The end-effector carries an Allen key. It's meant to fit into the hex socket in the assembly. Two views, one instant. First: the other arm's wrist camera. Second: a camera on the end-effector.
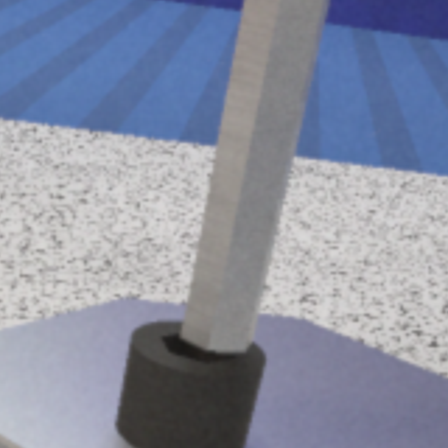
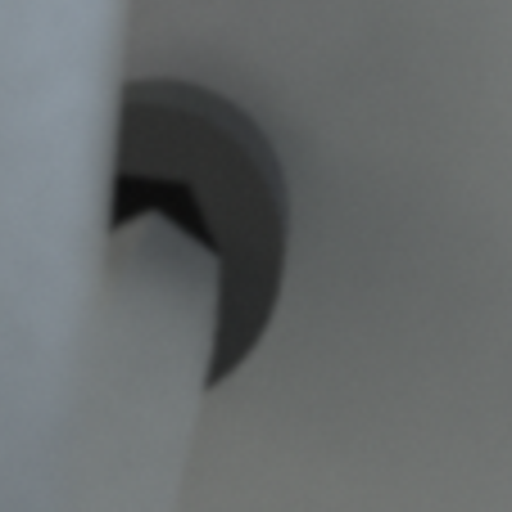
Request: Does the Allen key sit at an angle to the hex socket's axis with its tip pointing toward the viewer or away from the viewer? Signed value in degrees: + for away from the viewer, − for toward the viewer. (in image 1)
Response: -1
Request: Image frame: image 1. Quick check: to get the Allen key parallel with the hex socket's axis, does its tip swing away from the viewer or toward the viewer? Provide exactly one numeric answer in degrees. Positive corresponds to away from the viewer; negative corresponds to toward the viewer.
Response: +1
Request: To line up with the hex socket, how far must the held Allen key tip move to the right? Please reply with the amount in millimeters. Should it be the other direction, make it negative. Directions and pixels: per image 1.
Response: -2.0
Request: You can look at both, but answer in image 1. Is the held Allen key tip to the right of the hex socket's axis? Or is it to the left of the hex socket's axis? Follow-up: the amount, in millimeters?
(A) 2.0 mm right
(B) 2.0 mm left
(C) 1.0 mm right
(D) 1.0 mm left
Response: A
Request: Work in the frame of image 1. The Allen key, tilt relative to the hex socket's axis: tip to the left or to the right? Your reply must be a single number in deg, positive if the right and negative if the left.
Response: +1
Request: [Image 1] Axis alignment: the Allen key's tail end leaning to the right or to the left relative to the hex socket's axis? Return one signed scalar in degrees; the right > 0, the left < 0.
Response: -1
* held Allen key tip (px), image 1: x=215, y=342
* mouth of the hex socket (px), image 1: x=198, y=346
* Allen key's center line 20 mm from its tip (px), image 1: x=249, y=181
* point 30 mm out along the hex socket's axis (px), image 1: x=250, y=100
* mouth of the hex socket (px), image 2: x=138, y=253
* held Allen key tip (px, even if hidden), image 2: x=147, y=294
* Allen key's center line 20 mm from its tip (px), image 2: x=112, y=376
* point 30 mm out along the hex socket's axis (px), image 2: x=72, y=389
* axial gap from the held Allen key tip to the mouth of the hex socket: 1.3 mm
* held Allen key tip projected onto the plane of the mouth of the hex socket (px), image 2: x=149, y=289
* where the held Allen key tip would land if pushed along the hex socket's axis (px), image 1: x=213, y=351
